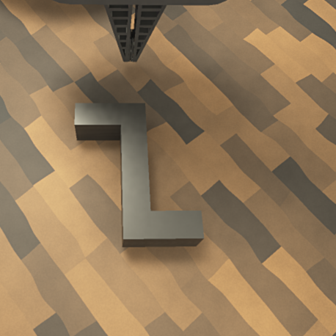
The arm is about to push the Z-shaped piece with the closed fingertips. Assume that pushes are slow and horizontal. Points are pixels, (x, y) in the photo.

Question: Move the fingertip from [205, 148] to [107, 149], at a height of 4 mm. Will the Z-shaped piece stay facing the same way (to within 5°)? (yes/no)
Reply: no
